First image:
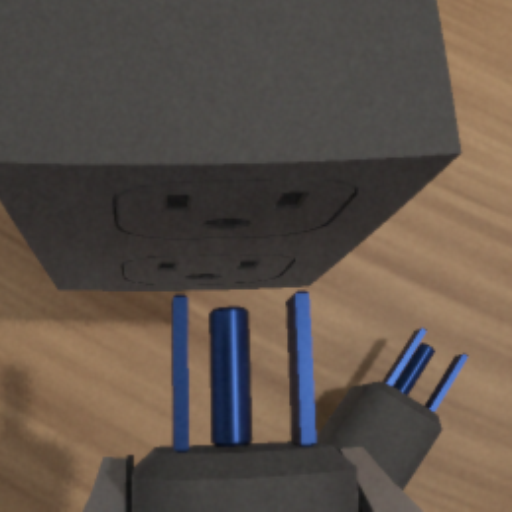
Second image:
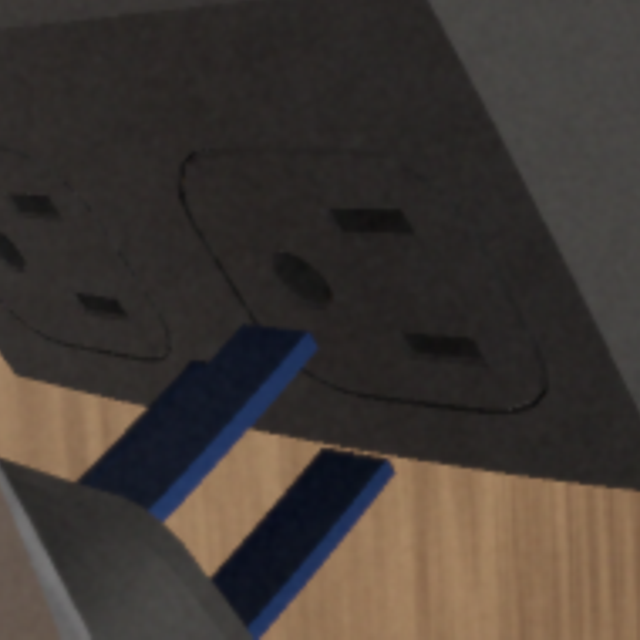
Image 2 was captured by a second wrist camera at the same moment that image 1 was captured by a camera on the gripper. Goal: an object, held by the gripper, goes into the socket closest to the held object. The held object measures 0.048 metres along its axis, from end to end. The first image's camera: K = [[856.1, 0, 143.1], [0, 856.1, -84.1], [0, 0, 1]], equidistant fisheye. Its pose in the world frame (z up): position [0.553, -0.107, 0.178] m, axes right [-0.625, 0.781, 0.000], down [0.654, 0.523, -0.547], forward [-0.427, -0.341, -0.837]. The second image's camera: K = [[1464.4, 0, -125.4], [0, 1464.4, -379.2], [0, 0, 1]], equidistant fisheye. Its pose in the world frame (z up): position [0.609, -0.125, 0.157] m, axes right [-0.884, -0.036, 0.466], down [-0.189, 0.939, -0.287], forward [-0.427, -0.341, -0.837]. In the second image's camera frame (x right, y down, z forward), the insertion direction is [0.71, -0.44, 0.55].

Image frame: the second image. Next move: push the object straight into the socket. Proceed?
Yes. It's lined up and straight, so slide it straight in.
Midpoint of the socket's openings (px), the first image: (230, 213)
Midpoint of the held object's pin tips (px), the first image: (233, 302)
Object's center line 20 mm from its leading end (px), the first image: (237, 475)
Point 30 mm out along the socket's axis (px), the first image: (237, 469)
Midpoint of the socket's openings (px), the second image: (354, 285)
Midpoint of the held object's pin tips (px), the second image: (271, 388)
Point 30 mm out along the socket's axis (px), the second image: (86, 585)
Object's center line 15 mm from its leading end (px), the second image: (133, 541)
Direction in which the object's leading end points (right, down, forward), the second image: [0.71, -0.44, 0.55]
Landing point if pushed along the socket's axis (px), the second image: (357, 285)
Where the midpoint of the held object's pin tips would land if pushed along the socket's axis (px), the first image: (230, 212)
